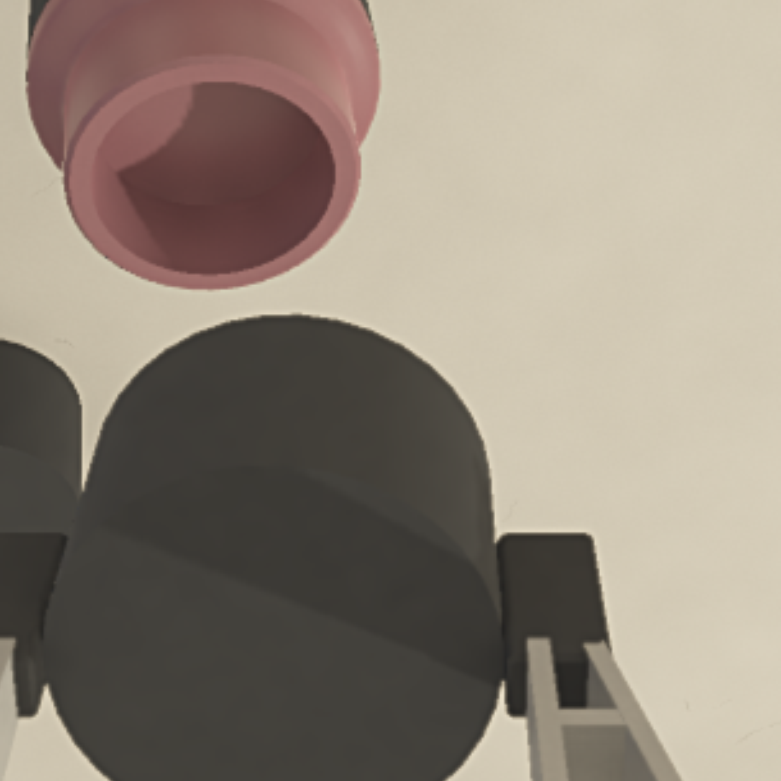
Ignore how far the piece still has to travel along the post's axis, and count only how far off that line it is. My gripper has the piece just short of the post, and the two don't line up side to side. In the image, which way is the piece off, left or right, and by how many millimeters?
Right, 5 mm
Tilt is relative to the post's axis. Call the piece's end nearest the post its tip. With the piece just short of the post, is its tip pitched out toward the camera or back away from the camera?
Back away from the camera
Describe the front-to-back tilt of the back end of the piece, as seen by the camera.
Leaning toward the camera
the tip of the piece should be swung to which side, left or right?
left
